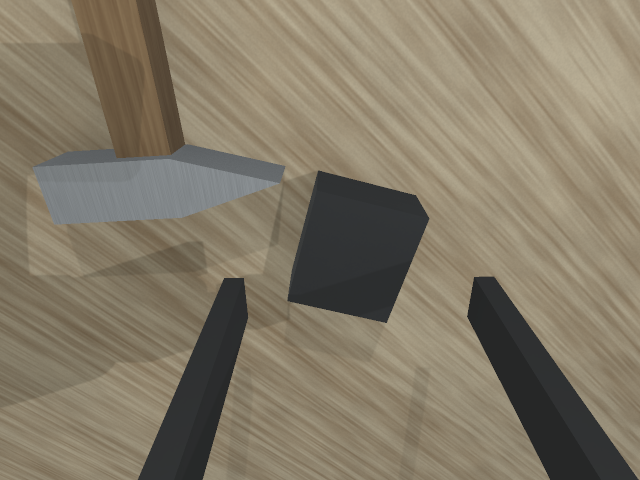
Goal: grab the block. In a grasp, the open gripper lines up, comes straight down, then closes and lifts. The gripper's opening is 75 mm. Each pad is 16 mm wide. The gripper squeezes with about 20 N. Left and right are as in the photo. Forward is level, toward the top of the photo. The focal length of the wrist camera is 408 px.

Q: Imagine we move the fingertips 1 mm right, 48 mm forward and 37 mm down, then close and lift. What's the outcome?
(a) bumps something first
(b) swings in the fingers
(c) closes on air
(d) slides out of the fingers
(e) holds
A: c

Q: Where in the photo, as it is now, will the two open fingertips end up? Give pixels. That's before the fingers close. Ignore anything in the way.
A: (255, 131) and (461, 128)

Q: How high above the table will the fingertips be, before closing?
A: 9 mm

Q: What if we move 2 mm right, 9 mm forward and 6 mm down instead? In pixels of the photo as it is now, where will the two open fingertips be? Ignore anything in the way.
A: (252, 266) and (474, 265)

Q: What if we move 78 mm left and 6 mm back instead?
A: (22, 309) and (238, 309)

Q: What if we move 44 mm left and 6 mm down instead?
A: (123, 287) and (337, 286)
